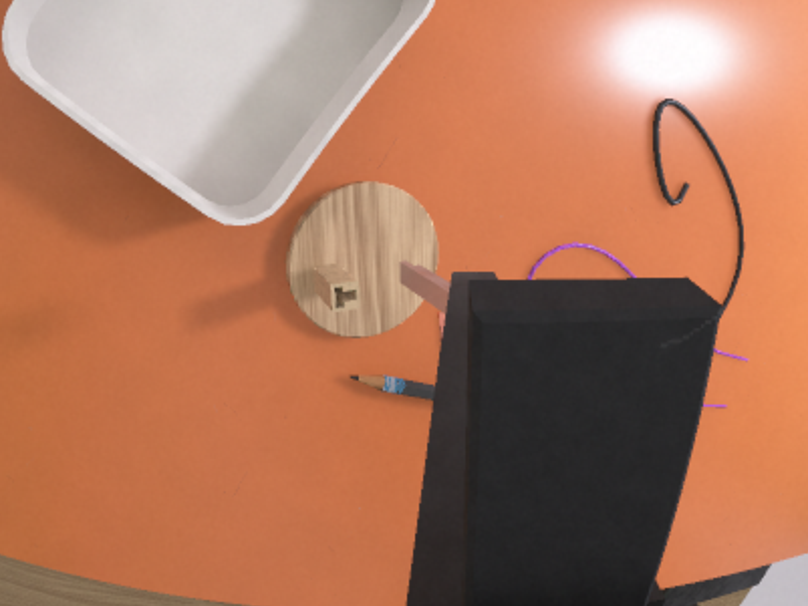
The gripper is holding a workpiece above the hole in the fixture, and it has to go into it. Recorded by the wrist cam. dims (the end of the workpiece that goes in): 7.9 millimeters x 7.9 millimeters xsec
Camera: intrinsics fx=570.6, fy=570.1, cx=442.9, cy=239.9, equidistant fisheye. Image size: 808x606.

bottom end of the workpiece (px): (409, 270)
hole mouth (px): (345, 296)
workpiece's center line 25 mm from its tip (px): (442, 291)
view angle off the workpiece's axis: 30°
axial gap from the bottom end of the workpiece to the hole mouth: 40.3 mm
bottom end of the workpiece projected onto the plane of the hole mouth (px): (369, 244)
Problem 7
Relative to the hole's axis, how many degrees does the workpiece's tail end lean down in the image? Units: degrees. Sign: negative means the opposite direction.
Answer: 0
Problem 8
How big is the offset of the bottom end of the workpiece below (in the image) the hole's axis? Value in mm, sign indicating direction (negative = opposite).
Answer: -21.3
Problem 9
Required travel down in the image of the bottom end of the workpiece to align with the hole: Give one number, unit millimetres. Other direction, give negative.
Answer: 21.3
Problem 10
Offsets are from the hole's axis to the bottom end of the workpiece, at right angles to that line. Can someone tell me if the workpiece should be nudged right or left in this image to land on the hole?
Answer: It should be nudged left.
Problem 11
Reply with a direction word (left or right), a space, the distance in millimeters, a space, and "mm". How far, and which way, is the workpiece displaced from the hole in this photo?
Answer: right 11.7 mm
